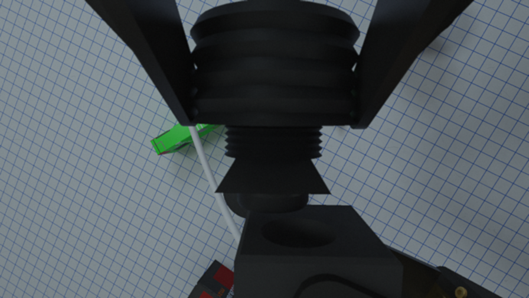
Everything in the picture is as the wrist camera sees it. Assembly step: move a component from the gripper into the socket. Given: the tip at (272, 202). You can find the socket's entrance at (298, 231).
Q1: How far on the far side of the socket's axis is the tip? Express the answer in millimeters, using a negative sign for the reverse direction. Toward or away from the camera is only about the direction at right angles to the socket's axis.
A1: 5.4
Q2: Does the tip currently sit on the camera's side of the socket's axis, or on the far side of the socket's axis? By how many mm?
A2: Far side, 5.4 mm
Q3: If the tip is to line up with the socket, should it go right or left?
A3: Right
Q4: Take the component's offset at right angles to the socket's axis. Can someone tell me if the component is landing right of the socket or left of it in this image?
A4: It's landing left of it.
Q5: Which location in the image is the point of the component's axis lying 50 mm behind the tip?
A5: (274, 56)
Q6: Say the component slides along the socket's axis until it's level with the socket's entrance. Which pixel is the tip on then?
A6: (272, 224)
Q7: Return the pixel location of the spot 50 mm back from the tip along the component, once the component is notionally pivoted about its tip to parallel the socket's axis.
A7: (275, 56)
